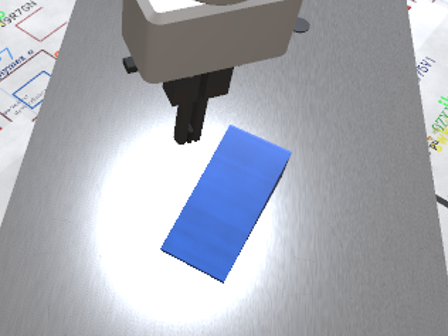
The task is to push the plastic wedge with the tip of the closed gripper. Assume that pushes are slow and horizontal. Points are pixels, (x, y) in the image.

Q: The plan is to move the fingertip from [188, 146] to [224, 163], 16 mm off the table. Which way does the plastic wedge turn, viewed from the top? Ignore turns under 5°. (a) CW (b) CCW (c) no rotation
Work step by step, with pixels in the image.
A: In the image, it goes mostly right.
The center of mass is at [234, 189].
The push's line passes above the center of mass.
Pushing right, above the center of mass, turns it clockwise.
Answer: a
